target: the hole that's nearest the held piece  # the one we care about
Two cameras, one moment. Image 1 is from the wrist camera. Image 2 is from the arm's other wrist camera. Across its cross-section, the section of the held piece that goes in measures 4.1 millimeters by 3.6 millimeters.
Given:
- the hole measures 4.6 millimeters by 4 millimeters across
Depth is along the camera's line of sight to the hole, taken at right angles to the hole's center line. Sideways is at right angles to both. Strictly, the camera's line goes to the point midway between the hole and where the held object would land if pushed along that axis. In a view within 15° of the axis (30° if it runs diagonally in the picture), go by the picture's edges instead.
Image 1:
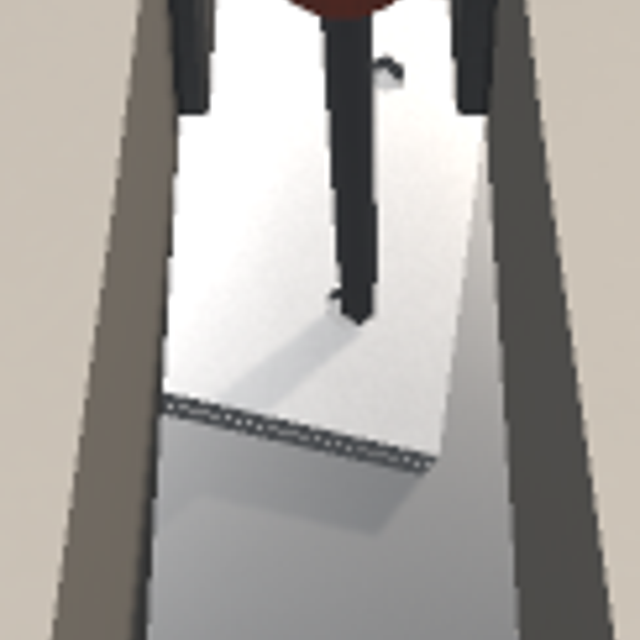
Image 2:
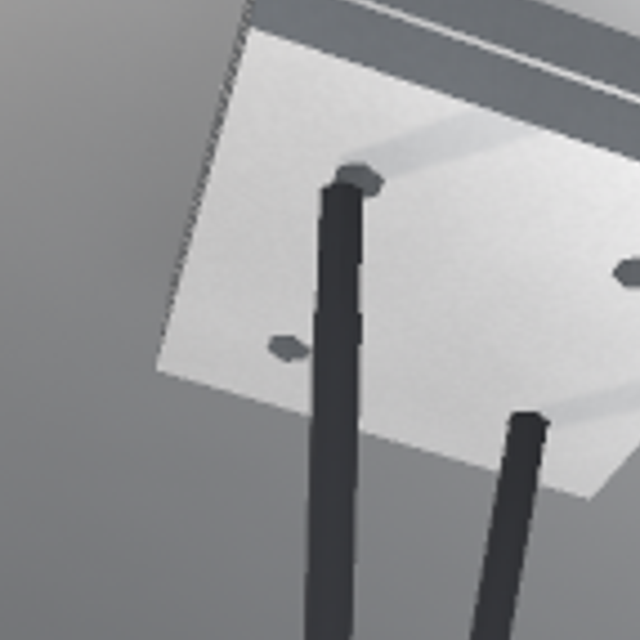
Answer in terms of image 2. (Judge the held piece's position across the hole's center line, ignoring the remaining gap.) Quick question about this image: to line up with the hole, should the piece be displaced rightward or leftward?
It should be displaced rightward.

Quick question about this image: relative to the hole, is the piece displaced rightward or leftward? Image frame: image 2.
It's displaced leftward.

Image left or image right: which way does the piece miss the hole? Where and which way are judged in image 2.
Image left

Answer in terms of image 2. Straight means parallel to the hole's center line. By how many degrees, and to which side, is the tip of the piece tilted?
9° to the left

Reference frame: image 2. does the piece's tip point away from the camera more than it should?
no
